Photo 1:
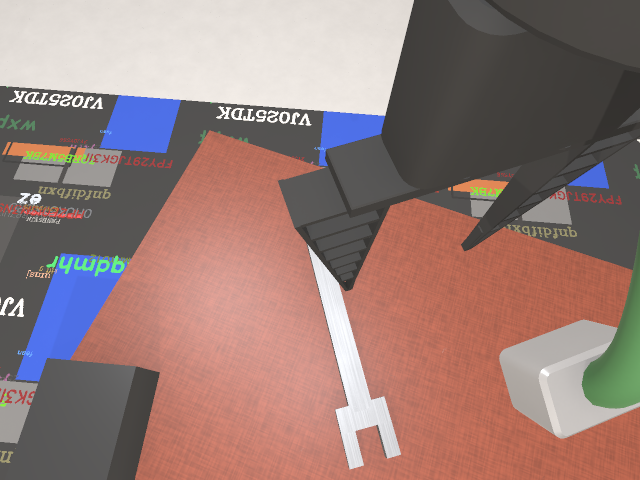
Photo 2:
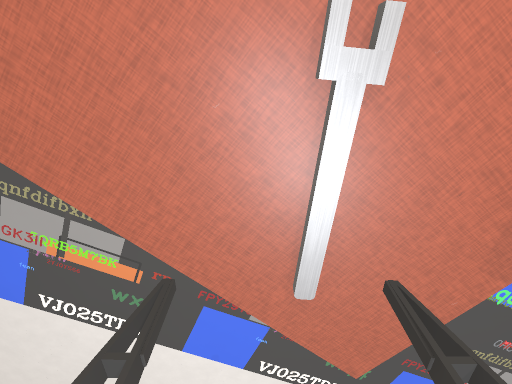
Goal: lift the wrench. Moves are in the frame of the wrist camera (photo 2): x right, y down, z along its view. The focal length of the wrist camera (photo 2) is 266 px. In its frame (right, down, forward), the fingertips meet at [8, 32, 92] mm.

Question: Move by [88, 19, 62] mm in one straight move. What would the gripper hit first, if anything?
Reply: Nothing

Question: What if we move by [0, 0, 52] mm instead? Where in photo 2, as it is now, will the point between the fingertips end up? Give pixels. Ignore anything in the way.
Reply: [270, 251]
